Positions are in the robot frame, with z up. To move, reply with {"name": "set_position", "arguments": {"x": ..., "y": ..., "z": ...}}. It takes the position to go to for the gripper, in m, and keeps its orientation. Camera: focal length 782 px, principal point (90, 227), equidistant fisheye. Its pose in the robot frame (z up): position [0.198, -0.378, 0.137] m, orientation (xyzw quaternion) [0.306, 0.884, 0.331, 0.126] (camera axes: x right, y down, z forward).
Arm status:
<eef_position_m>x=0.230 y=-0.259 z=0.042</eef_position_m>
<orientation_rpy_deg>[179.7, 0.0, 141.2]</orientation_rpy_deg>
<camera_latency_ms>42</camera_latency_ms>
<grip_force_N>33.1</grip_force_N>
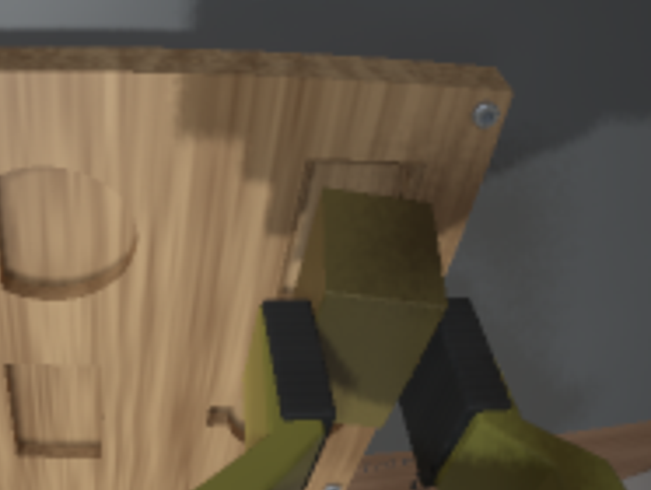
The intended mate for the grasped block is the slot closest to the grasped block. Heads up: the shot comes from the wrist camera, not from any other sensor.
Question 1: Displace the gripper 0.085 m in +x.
{"name": "set_position", "arguments": {"x": 0.315, "y": -0.259, "z": 0.042}}
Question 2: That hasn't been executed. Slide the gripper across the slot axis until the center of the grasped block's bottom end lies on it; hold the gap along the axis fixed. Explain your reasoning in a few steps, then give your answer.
Now at x=0.230 y=-0.259 z=0.042
Move by x=0.001 y=0.005 z=0.000
x: 0.230 + 0.001 = 0.231
y: -0.259 + 0.005 = -0.254
z: 0.042 + 0.000 = 0.042
Answer: {"name": "set_position", "arguments": {"x": 0.231, "y": -0.254, "z": 0.042}}
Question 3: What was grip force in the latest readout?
33.1 N
